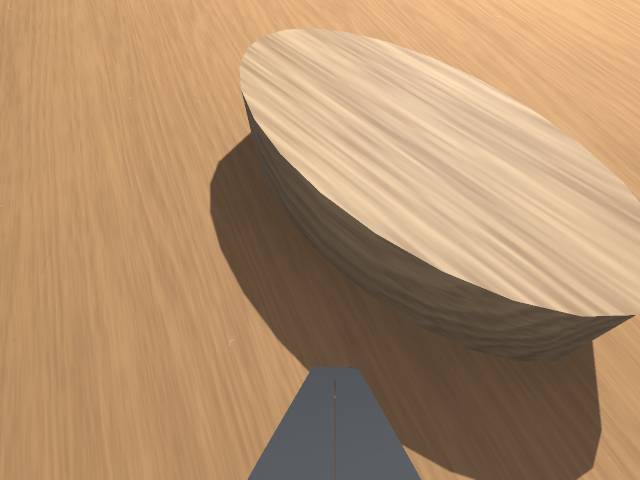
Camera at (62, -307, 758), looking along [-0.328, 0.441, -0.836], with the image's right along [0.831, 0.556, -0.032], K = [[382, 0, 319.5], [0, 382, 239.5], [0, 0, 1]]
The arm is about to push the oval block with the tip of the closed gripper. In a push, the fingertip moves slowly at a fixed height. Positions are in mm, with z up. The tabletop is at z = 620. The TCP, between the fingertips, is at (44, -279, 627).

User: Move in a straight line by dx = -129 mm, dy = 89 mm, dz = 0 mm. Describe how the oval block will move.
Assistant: It slides along with almost no turn.

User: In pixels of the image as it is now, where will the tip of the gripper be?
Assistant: (223, 99)

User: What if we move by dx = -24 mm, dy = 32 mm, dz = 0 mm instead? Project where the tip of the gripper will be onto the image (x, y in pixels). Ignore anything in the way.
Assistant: (327, 268)

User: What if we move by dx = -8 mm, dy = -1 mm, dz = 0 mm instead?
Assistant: (314, 361)

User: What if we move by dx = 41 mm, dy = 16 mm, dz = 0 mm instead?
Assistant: (470, 401)
